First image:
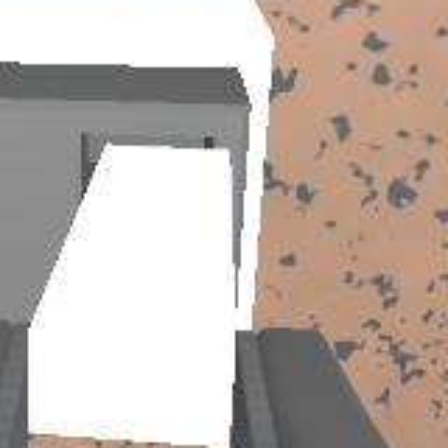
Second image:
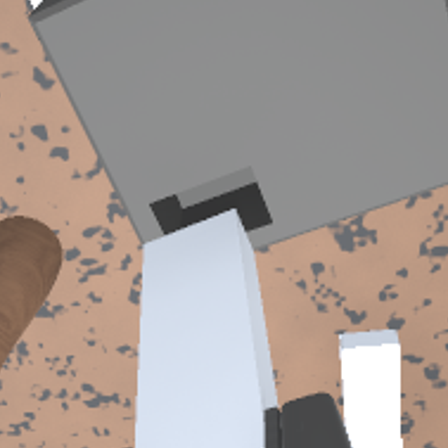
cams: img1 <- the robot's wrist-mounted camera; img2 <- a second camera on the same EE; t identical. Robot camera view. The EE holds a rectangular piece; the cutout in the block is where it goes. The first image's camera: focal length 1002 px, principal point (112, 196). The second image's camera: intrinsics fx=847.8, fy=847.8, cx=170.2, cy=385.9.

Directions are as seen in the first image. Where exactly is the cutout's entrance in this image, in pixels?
(146, 173)

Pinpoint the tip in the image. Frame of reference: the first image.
(166, 178)

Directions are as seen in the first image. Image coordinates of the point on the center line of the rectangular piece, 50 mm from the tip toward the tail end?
(147, 284)

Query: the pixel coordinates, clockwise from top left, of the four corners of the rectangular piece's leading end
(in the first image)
(110, 147), (225, 153), (221, 208), (109, 202)

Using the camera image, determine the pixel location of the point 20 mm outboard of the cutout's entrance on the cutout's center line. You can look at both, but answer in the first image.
(146, 211)

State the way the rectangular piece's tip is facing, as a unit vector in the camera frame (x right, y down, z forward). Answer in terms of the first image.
[0.10, -0.31, 0.94]

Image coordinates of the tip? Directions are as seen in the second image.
(198, 246)

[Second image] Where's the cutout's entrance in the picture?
(211, 213)

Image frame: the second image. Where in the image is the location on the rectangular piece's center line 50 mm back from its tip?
(206, 379)

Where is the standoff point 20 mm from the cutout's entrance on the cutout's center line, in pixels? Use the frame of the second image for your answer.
(207, 253)

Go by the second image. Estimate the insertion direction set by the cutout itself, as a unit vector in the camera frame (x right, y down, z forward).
[0.08, -0.61, 0.79]

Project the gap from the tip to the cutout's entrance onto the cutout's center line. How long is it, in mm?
10 mm

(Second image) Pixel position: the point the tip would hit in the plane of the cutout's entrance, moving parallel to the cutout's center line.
(201, 227)

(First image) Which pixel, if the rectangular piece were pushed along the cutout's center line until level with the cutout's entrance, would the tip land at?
(165, 161)

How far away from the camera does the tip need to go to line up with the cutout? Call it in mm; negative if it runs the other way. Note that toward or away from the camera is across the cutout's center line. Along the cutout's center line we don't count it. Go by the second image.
-4

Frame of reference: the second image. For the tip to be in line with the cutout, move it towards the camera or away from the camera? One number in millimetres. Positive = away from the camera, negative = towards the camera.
-4

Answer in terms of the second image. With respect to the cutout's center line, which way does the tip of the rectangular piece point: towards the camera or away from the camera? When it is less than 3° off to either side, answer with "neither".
neither

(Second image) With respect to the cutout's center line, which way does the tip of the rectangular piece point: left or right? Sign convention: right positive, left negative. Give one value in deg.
-5

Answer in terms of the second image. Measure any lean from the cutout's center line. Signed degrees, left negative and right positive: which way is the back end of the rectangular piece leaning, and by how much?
+5°

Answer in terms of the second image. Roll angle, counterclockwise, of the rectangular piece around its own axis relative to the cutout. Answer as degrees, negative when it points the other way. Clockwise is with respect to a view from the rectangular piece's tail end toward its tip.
0

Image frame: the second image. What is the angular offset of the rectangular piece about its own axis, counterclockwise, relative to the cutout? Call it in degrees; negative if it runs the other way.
0

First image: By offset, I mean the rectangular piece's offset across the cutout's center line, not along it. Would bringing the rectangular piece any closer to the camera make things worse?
Yes

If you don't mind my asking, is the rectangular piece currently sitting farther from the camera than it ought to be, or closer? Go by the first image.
closer

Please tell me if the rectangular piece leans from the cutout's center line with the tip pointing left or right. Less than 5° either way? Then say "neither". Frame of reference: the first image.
neither
